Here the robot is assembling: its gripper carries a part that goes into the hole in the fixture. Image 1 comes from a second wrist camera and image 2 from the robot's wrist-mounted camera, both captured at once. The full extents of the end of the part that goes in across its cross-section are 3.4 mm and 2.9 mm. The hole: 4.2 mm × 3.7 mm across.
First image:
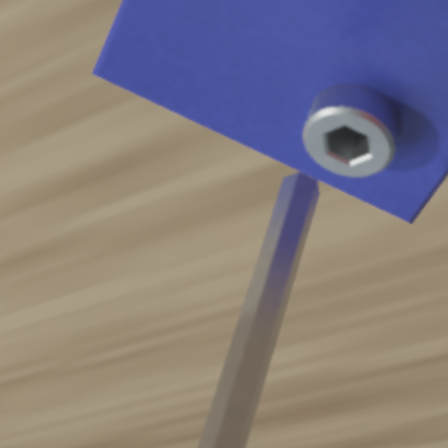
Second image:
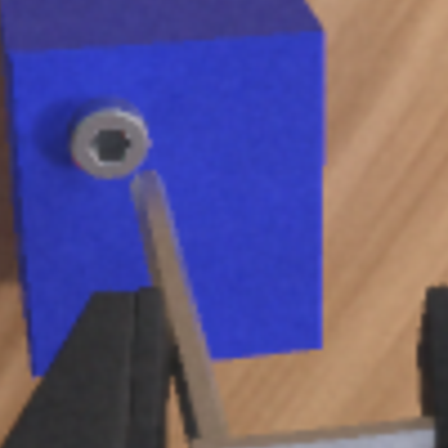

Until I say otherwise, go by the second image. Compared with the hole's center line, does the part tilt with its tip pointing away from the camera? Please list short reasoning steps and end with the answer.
If it were straight, the part would be seen about 29° from end-on
It's seen about 27° from end-on
Its rear end leans 29 - 27 = 2° towards the camera, so its tip points away from the camera
=> Yes
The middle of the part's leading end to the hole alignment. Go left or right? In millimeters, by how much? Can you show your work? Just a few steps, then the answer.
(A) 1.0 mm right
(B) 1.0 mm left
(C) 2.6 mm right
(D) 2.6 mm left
Tip at [146, 183], hole at [110, 146]
Gap along the axis ≈ 7.4 mm
Pushed straight in, it lands at [137, 150]
Its miss has a component of 25.1 px right
Scale that way ≈ 9.64 px/mm
Offset = 25.1 / 9.64 = 2.6 mm
=> D
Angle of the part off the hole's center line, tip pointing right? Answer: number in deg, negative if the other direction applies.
1
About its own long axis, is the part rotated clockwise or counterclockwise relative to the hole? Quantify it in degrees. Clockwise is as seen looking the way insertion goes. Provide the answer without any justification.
Clockwise, 1 degree
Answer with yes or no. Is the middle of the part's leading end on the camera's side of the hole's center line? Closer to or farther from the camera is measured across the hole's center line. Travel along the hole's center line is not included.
No
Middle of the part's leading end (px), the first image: [302, 184]
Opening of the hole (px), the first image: [347, 145]
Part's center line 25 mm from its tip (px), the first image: [229, 420]
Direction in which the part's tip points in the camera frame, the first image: [0.31, -0.69, 0.65]
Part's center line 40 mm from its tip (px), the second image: [201, 409]
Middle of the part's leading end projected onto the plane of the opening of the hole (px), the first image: [321, 127]
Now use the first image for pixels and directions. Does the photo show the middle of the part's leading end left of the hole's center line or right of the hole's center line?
Left
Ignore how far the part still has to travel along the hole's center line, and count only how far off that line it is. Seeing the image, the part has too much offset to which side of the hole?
The left
